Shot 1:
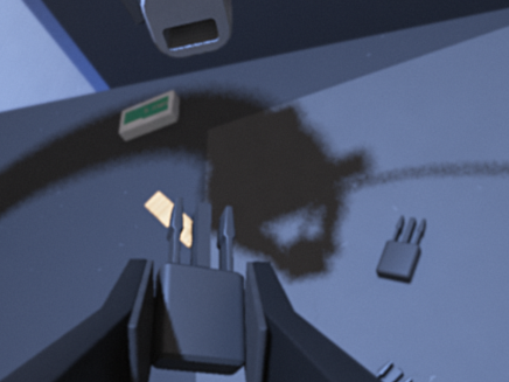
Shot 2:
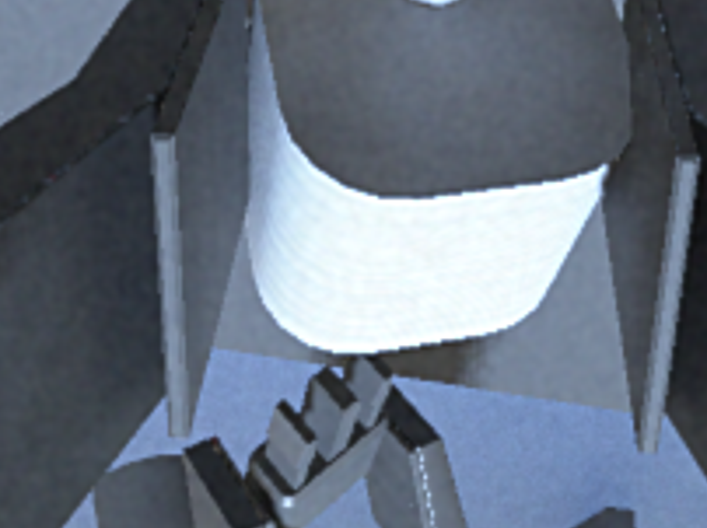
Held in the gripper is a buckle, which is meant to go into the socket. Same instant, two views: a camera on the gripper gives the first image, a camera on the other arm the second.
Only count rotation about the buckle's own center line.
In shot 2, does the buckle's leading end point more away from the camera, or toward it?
Toward
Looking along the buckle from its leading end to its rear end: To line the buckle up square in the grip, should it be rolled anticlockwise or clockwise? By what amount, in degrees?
15 deg clockwise
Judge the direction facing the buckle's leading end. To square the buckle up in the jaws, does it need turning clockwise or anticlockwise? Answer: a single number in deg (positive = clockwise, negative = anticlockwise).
15
